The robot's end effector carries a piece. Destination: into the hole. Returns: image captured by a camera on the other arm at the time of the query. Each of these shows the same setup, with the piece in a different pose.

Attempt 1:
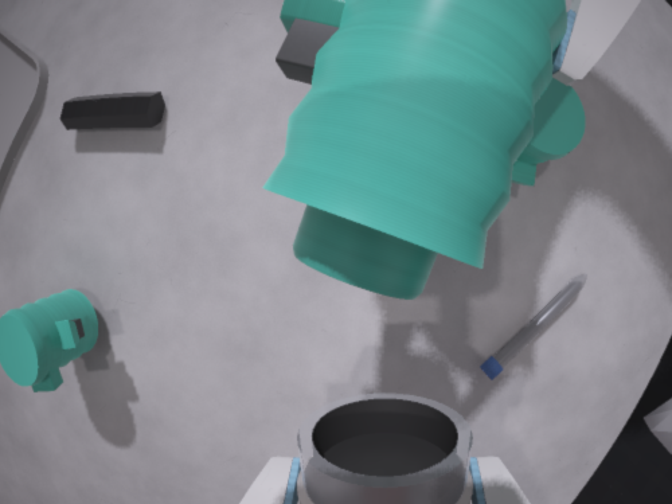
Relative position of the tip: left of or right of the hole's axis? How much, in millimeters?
Left, 5.3 mm

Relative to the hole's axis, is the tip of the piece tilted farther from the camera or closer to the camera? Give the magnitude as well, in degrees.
Farther, 2°
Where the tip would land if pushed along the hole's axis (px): (359, 418)

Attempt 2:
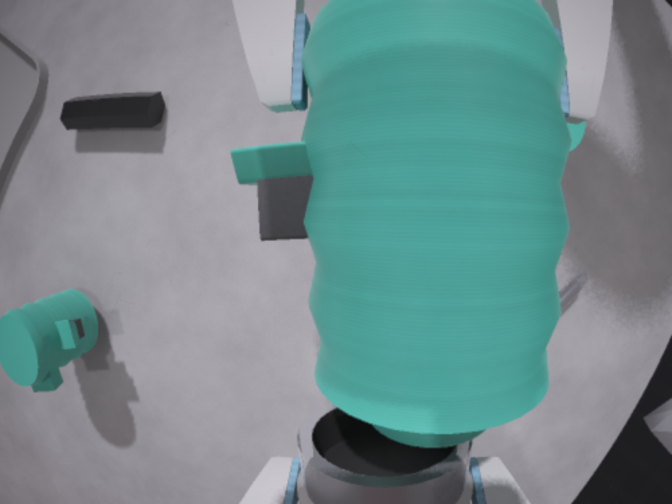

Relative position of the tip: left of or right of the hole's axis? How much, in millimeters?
Right, 9.0 mm

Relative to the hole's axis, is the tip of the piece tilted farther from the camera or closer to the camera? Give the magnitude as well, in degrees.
Farther, 5°
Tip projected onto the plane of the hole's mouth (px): (428, 431)

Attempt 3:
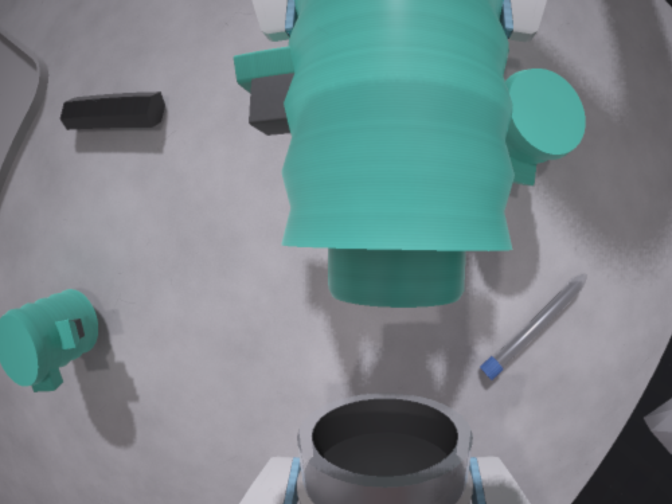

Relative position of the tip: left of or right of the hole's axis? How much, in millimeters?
Right, 2.1 mm

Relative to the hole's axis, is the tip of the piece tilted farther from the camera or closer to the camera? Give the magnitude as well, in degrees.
0°
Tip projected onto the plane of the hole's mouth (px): (395, 417)

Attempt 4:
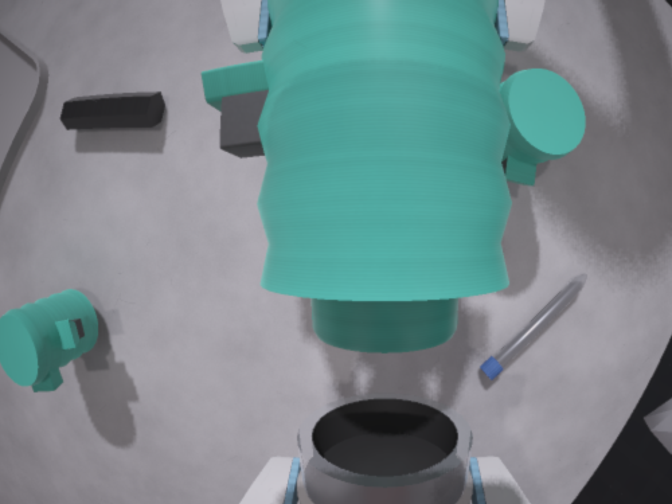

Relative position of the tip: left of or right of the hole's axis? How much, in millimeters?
0.0 mm

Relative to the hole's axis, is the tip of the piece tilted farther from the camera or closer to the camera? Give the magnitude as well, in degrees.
0°
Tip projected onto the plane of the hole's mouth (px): (384, 430)

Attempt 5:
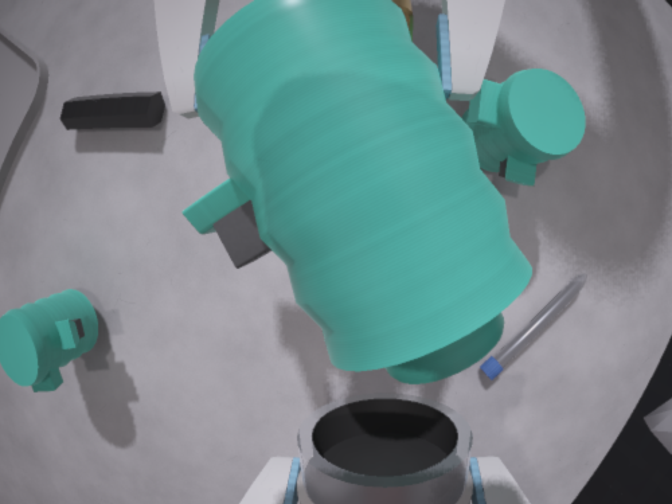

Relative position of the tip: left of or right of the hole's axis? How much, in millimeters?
Right, 12.1 mm

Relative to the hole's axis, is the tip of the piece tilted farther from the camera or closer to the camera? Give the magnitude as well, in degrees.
Farther, 6°
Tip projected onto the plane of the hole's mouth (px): (442, 415)

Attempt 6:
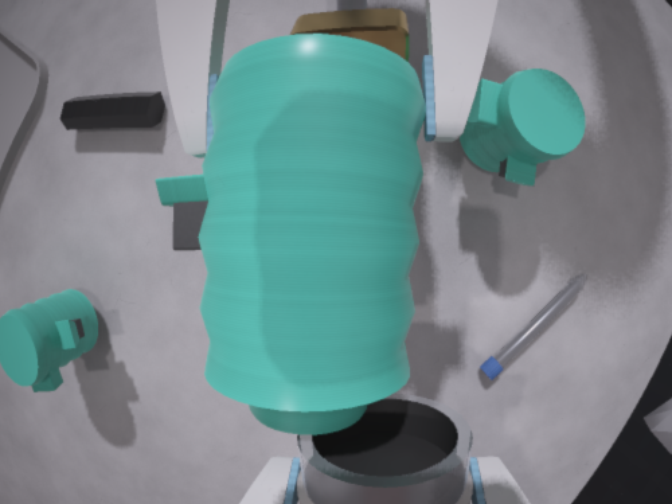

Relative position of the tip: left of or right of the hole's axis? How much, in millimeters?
Left, 16.1 mm

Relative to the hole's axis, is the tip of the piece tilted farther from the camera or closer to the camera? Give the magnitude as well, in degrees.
Closer, 1°
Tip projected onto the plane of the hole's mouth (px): (308, 414)
